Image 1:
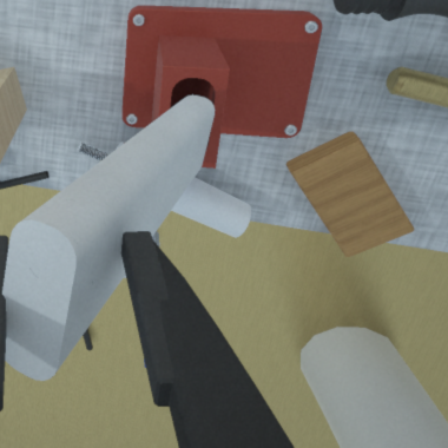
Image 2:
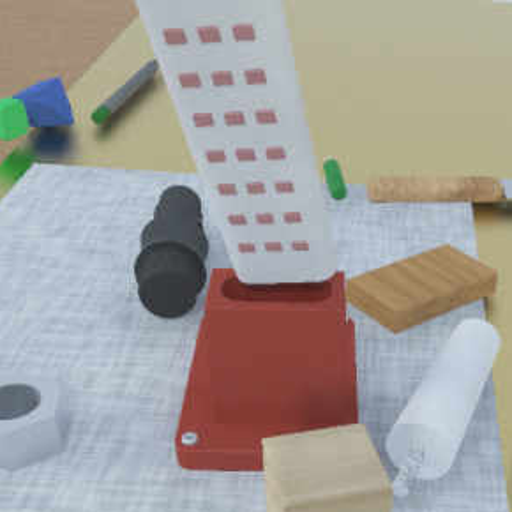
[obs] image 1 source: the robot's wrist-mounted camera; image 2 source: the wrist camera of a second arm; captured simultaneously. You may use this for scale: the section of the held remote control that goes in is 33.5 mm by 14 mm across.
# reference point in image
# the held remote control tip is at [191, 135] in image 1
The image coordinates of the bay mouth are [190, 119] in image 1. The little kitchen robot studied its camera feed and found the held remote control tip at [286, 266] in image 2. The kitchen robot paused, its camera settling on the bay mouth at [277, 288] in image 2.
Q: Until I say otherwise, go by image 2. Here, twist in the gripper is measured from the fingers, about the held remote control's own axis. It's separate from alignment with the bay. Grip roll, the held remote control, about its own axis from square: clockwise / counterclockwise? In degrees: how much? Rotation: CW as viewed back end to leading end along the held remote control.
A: clockwise, 10°
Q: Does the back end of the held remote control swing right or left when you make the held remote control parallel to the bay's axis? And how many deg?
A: right, 10°
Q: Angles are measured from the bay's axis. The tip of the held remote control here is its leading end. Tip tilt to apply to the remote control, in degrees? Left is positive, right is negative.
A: +10°
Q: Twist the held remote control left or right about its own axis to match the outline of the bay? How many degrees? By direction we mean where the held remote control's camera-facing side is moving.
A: right, 6°
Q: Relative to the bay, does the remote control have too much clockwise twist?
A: Yes.
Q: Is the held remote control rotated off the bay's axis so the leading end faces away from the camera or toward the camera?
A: away
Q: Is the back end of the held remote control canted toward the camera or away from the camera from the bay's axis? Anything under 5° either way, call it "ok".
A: toward
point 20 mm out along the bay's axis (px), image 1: [195, 140]
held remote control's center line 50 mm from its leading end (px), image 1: [156, 172]
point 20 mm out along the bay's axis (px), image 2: [275, 234]
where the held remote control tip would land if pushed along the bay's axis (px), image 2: [287, 288]
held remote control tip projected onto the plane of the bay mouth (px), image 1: [189, 126]
